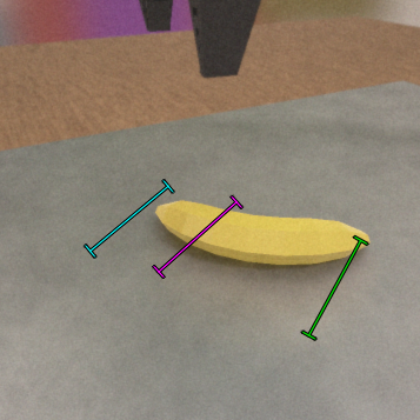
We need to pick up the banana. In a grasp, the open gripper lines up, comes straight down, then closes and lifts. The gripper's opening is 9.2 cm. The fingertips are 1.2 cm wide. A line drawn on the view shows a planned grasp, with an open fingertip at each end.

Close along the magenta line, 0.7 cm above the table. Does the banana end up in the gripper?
Yes
